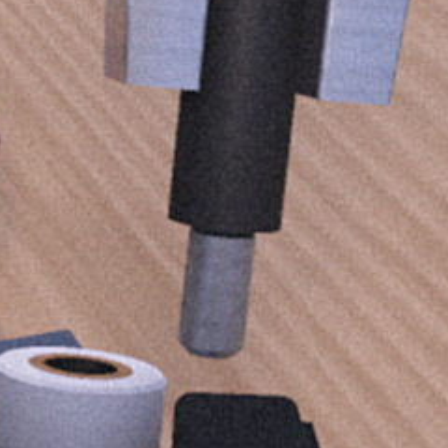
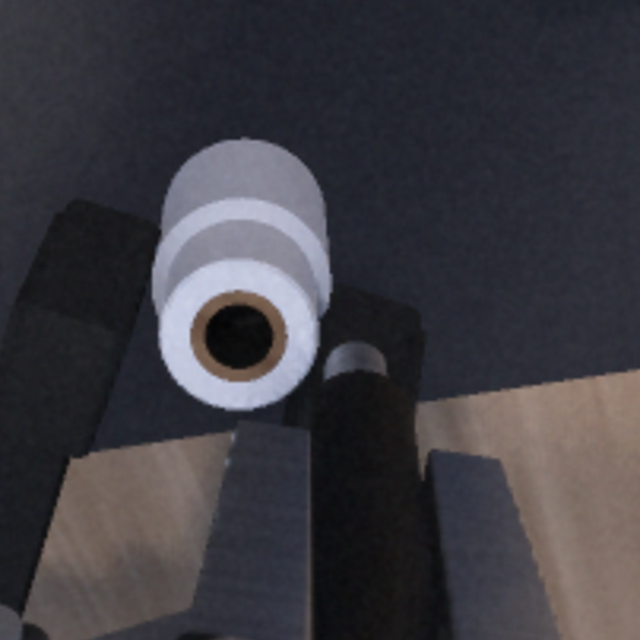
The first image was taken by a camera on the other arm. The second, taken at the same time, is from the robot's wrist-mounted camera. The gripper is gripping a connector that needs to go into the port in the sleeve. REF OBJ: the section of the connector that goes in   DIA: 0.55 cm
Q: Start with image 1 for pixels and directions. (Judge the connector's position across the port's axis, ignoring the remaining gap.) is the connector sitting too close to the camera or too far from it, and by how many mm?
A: too far from the camera, 2 mm

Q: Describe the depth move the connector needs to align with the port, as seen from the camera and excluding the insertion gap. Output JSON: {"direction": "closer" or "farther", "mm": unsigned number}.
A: {"direction": "closer", "mm": 2}

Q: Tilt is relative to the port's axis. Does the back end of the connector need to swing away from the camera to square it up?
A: Yes

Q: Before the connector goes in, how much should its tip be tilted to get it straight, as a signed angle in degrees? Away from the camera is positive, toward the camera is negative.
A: -2°
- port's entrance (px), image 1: (80, 366)
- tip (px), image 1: (209, 352)
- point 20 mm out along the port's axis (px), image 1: (104, 126)
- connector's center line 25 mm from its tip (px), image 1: (242, 52)
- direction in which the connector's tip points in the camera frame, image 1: [-0.08, 0.99, 0.13]
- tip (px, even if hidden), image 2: (355, 366)
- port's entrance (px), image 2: (238, 336)
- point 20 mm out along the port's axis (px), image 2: (234, 427)
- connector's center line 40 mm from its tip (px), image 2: (369, 604)
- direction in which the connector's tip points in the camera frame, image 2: [0.00, -0.29, 0.96]
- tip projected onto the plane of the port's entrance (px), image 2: (354, 358)
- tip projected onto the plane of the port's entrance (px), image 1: (207, 376)

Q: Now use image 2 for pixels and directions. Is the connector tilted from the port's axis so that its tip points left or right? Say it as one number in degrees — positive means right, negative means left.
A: 1

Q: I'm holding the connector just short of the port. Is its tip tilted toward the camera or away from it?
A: Toward the camera.

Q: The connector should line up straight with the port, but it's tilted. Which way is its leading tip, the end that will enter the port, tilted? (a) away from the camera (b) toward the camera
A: b
